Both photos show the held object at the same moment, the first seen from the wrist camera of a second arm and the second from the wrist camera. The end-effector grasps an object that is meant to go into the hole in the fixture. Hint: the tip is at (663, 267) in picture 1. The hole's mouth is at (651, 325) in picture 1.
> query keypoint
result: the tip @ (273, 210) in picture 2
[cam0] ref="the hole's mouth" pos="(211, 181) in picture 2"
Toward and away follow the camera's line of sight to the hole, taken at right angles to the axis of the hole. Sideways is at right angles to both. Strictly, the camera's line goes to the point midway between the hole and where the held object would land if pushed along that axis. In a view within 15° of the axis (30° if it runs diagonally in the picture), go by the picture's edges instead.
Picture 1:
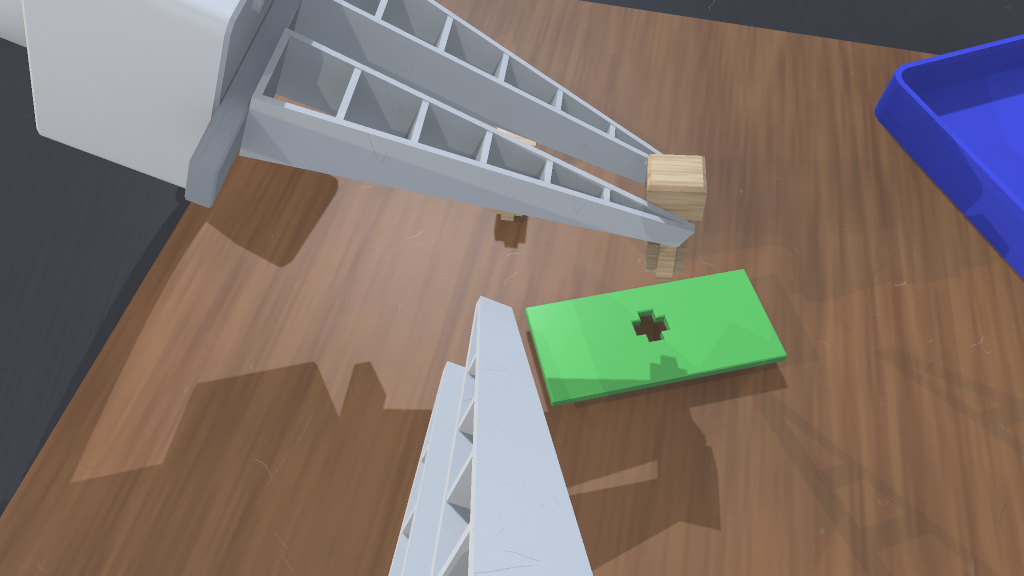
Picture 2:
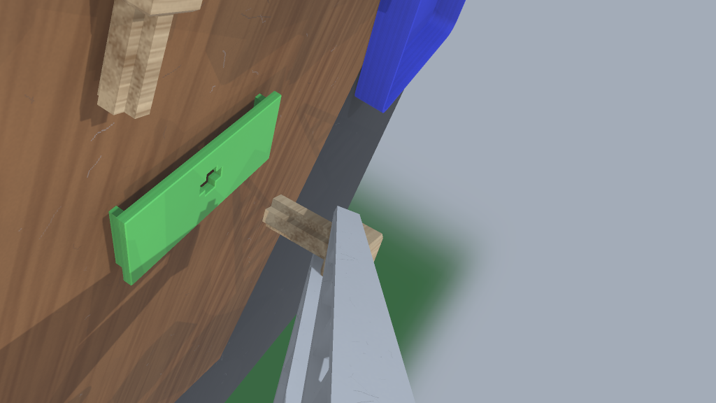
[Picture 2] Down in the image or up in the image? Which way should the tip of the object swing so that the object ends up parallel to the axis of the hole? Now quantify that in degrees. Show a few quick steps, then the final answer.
Tip at (273, 210)
20 mm back along its center line: (320, 237)
If it were straight, that would be at (321, 241)
The difference has a component of 3.2 px up in the image
At about 2.96 px/mm, that's 3.2 / 2.96 = 1.1 mm
Its tail end leans asin(1.1 / 20) = 3° that way, so its tip points down in the image
Final answer: up, 3 degrees
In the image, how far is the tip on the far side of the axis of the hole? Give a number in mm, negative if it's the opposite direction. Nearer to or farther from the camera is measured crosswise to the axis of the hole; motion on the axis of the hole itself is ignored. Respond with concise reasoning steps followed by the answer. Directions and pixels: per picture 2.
Picture 2: tip at (273, 210), hole at (211, 181)
Picture 1: tip at (663, 267), hole at (651, 325)
Let g be the gap along the axis, d the offset away from picture 2's camera, and s the offset downward in picture 2
s ≈ -3.3 mm
In picture 2 it looks 22.9 mm out along the axis: 0.93 g + 0.37 d = 22.9
In picture 1 it looks -2.3 mm across the axis (right is positive): 0.94 d - 0.35 s = -2.3
Solving: g = 26.1 mm, d = -3.7 mm
Final answer: -3.7
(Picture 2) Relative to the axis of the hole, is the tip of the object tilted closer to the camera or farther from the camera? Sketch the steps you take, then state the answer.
Tip at (273, 210)
20 mm back along its center line: (320, 237)
If it were straight, that would be at (321, 241)
The difference has a component of 1.5 px closer to the camera
At about 0.47 px/mm, that's 1.5 / 0.47 = 3.2 mm
Its tail end leans asin(3.2 / 20) = 9° that way, so its tip points farther from the camera
Final answer: farther
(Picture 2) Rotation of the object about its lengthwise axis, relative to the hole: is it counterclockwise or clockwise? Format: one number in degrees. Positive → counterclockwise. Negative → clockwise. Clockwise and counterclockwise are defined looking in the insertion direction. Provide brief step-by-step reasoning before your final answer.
Across its tip, its midline runs from (269, 223) to (277, 196)
Matched to the hole, that would run from (273, 221) to (273, 198)
So it's rolled about 21° clockwise
Final answer: -21
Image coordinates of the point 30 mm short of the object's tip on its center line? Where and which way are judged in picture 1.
(673, 193)
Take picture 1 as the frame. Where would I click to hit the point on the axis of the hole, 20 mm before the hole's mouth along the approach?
(663, 291)
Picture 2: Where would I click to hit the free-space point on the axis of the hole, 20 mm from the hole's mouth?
(256, 210)
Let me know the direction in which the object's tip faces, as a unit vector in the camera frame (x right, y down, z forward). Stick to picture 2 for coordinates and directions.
[-0.84, -0.45, 0.30]
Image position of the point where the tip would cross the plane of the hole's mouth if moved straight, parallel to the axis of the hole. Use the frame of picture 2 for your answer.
(213, 171)
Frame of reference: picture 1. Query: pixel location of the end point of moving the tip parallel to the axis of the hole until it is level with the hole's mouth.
(648, 312)
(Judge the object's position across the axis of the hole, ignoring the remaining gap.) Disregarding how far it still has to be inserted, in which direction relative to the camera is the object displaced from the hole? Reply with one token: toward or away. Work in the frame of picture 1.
away
